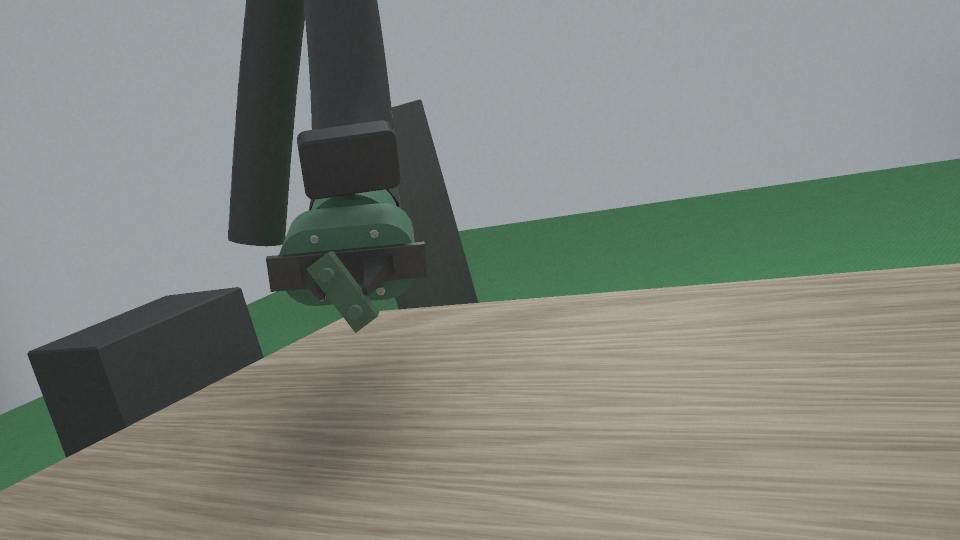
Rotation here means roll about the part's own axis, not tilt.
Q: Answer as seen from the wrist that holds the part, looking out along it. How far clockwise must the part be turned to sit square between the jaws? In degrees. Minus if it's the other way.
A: -32
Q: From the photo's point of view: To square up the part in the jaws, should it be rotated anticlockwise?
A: No
